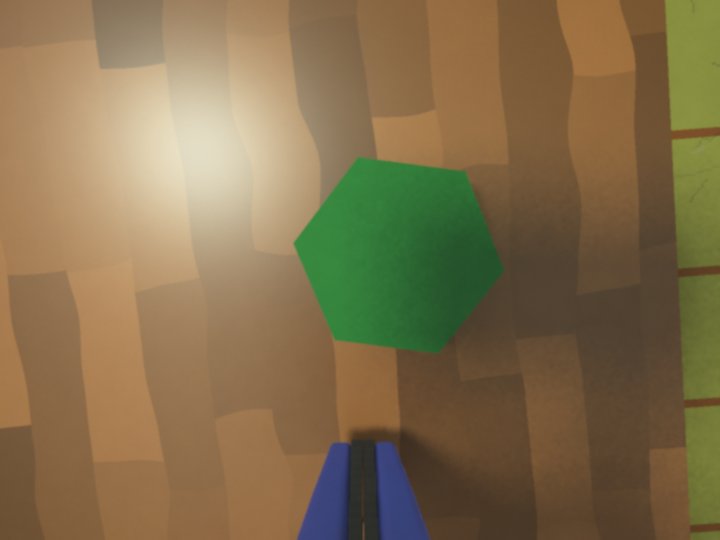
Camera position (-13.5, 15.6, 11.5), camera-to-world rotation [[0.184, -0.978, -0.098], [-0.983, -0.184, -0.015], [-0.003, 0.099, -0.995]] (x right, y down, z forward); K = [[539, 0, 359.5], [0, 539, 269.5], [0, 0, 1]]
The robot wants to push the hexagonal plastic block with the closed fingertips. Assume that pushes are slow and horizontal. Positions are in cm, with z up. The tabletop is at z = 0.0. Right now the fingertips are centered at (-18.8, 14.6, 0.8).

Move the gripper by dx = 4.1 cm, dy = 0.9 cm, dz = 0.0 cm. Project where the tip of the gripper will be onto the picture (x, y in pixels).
(354, 276)

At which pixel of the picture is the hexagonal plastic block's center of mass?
(396, 254)

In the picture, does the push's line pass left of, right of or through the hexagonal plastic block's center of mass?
Left of it

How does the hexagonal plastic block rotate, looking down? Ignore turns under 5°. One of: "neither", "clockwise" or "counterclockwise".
clockwise
